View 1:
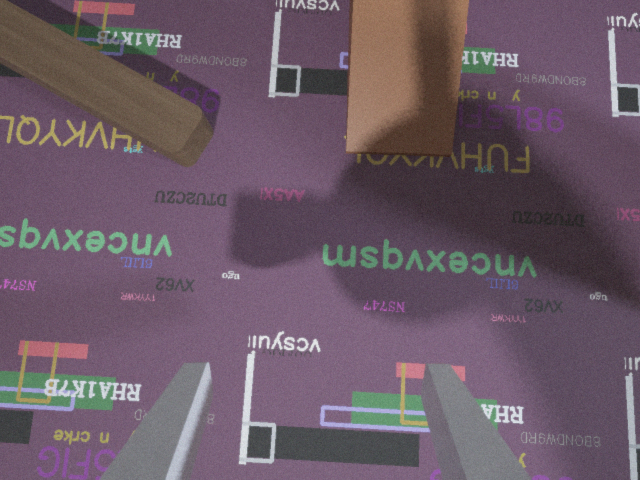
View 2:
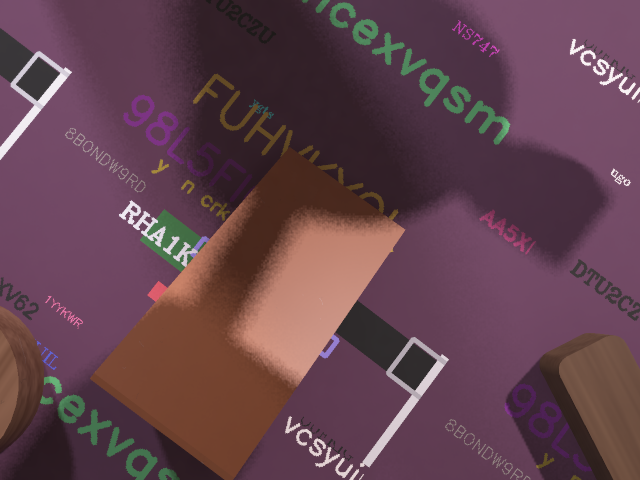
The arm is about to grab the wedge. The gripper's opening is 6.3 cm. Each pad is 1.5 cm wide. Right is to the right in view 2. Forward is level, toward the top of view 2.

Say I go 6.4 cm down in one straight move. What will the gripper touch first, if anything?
The table
